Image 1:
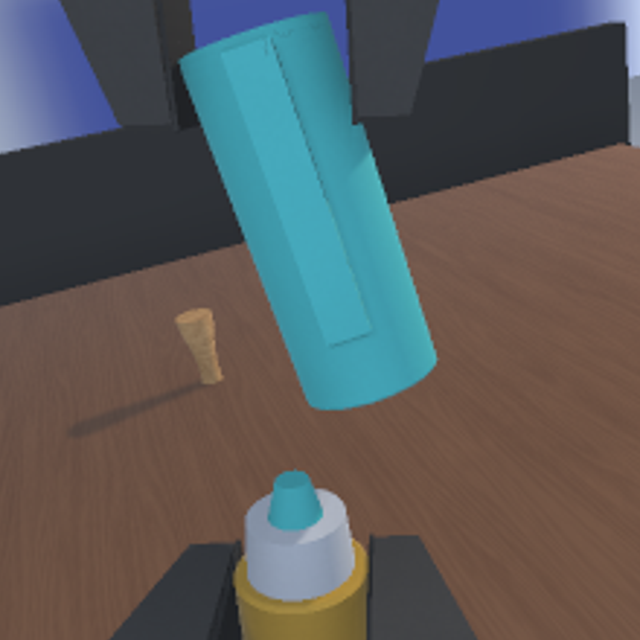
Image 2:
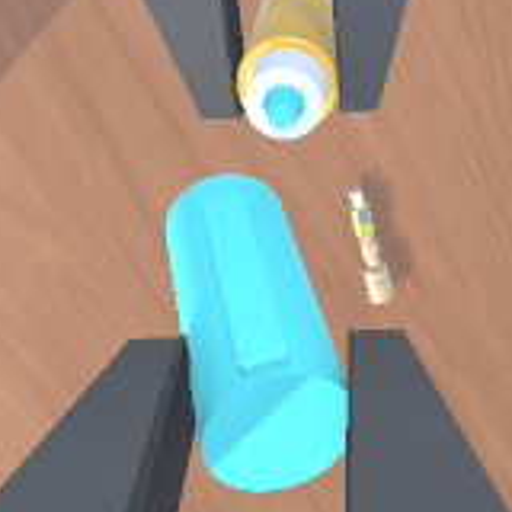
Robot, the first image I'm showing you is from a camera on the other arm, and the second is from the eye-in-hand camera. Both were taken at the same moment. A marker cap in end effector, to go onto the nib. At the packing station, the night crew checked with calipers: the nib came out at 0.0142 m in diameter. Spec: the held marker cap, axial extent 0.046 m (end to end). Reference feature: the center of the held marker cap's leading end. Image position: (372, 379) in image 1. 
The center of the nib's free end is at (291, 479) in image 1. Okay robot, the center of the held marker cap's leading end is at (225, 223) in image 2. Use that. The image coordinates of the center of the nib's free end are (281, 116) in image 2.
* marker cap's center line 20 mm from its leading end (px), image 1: (324, 243)
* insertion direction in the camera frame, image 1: [0.04, 0.90, 0.43]
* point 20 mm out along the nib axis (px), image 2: (269, 172)
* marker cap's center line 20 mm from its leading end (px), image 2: (245, 299)
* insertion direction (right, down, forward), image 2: [-0.02, -0.44, 0.90]
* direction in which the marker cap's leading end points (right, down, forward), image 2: [-0.29, -0.49, 0.82]
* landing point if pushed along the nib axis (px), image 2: (230, 205)
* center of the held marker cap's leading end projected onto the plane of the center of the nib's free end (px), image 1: (374, 417)
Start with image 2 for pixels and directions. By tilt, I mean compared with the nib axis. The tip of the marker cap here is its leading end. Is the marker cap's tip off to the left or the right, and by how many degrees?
The left, 16°
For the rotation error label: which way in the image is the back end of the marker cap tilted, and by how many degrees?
Right, 16°
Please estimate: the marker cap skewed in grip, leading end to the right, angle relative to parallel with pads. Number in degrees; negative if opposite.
-15
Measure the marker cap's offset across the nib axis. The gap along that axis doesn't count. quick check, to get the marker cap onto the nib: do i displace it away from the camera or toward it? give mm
toward the camera, 18.1 mm
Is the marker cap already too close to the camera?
No
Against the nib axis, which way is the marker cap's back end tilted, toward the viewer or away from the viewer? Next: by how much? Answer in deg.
0°
